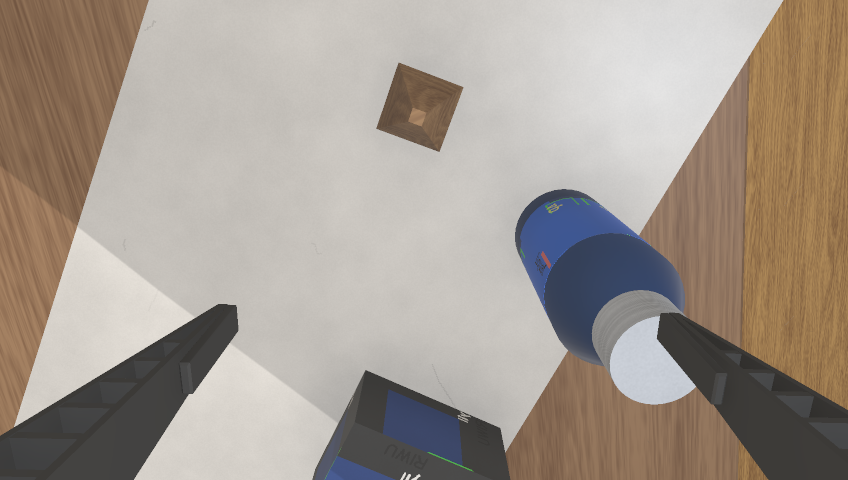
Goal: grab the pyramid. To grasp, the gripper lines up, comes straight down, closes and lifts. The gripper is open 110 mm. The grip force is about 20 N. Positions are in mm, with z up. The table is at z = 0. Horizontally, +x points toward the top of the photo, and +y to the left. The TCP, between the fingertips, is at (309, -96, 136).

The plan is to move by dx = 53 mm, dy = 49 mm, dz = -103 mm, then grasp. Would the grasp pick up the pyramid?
Yes

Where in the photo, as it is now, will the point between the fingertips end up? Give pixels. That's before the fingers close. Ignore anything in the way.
(321, 94)
